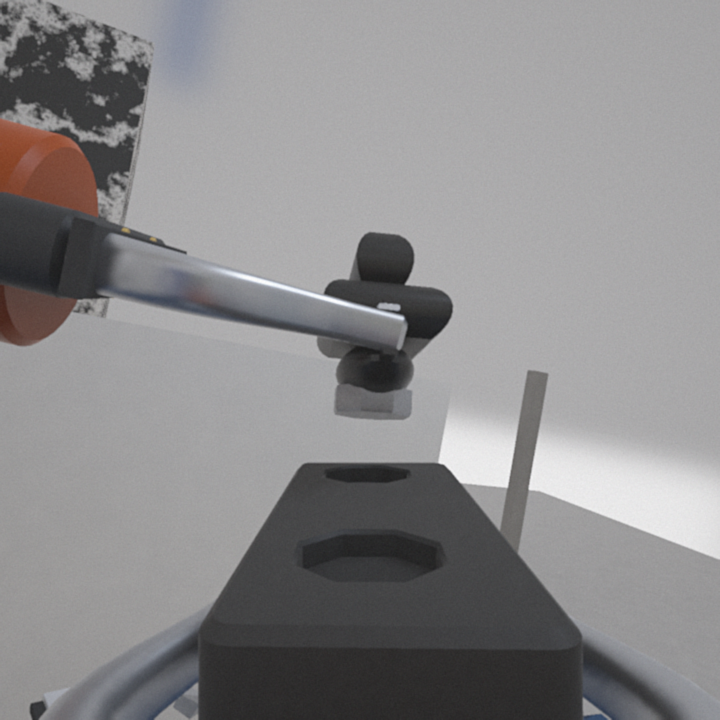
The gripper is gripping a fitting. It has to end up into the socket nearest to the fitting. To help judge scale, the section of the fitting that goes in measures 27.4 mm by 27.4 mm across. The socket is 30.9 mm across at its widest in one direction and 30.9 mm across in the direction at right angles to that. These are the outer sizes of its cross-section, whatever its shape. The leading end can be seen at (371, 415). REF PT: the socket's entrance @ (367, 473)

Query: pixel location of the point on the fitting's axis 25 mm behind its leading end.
(375, 349)
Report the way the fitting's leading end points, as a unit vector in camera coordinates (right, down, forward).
[-0.06, 0.97, -0.22]
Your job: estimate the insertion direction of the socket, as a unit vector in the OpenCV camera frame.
[0.00, 1.00, -0.02]
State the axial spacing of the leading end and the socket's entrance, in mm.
22.0 mm
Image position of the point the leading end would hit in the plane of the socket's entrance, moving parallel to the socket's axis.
(371, 476)
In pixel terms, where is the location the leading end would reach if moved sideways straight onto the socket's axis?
(366, 414)
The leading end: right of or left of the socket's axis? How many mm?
right, 1.7 mm
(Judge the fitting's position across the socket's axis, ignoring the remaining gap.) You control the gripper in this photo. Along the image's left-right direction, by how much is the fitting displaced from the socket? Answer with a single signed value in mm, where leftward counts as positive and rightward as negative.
-1.7 mm
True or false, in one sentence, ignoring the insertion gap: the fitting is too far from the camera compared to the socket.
False, it is not too far from the camera.
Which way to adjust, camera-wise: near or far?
Far.
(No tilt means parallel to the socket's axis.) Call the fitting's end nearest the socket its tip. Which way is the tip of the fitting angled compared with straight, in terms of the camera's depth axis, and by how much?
Toward the camera, 12°
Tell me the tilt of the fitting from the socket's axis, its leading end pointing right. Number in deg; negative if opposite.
-3
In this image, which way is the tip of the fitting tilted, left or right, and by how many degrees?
Left, 3 degrees
